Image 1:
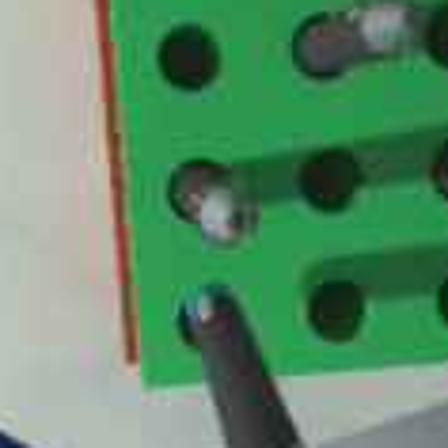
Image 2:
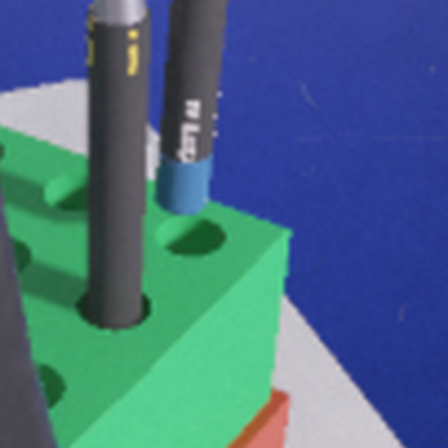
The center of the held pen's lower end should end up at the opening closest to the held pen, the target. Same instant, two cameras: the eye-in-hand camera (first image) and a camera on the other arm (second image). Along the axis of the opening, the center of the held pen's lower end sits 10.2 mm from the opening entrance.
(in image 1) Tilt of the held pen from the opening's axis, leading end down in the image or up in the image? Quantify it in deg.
Up, 5°

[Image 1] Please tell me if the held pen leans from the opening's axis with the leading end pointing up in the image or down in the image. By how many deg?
Up, 5°

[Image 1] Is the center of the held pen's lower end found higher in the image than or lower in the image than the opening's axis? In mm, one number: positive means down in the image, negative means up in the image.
-5.1

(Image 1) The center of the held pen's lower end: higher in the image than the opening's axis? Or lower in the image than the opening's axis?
Higher
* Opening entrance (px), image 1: (210, 322)
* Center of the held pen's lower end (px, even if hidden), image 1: (212, 305)
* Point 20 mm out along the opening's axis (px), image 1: (218, 338)
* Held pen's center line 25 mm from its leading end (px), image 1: (224, 338)
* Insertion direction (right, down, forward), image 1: [-0.03, -0.14, 0.99]
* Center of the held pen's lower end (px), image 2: (179, 205)
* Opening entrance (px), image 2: (190, 235)
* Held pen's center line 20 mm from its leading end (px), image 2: (188, 111)
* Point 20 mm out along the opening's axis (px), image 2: (195, 150)
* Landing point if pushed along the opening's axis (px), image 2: (177, 248)
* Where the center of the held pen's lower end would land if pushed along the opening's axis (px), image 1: (208, 297)
